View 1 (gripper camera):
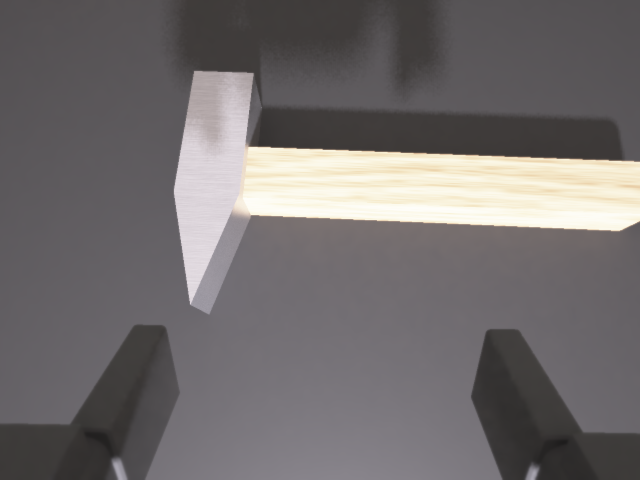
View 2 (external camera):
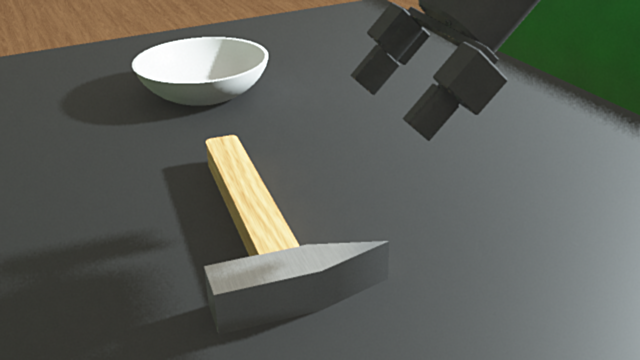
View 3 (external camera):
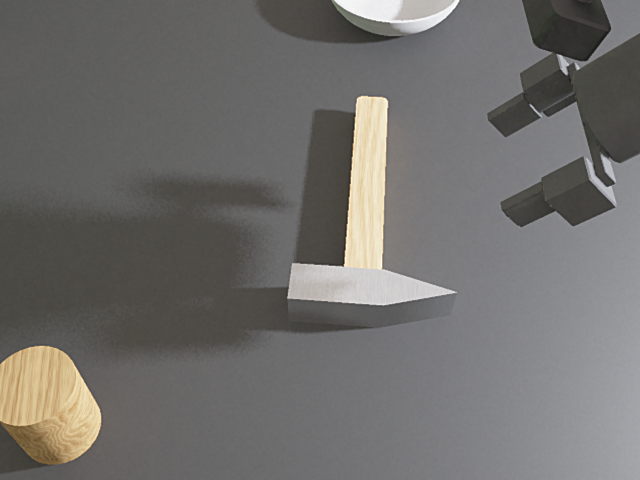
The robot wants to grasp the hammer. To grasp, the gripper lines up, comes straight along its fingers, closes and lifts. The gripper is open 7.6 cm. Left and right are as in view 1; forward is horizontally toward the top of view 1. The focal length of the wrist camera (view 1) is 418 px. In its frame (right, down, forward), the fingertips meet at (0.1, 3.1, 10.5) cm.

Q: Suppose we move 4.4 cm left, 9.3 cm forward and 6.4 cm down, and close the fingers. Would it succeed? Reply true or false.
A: true

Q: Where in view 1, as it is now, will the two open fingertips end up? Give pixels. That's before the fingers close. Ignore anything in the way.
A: (147, 157) and (310, 158)

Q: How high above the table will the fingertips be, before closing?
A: 3.6 cm
